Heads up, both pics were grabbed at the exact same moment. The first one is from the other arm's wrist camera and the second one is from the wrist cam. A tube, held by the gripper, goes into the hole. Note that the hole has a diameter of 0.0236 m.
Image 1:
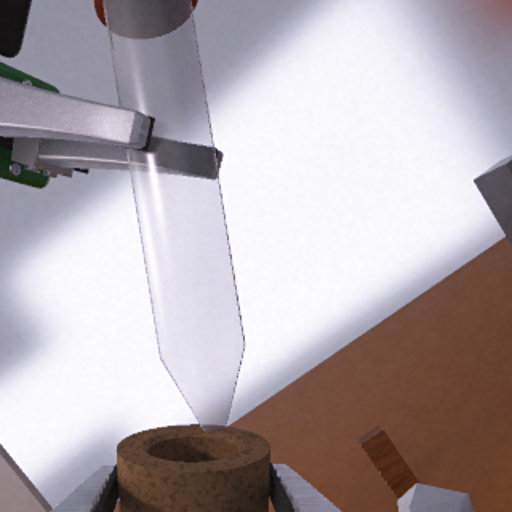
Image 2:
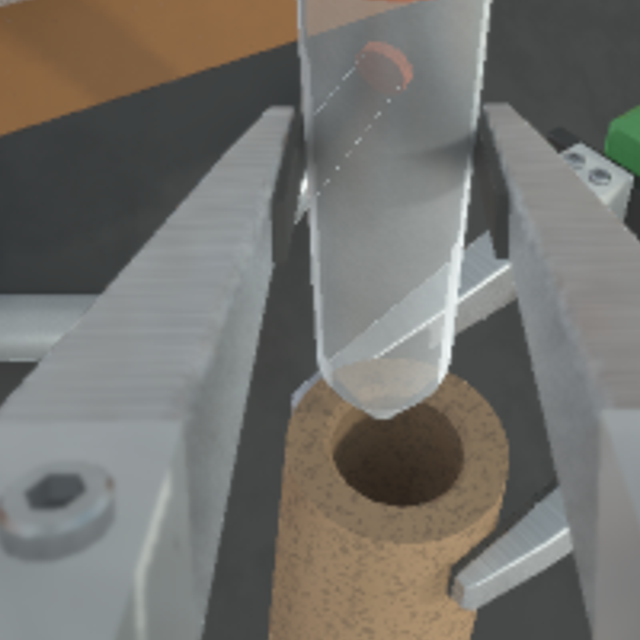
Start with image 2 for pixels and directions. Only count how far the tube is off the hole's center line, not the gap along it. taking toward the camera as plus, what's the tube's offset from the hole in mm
-4 mm
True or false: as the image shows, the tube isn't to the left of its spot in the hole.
False
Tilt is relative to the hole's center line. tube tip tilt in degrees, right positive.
3
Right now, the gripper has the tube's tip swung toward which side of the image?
Right
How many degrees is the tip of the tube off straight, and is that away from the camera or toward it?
16°, away from the camera
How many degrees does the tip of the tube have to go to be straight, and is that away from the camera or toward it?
16°, toward the camera
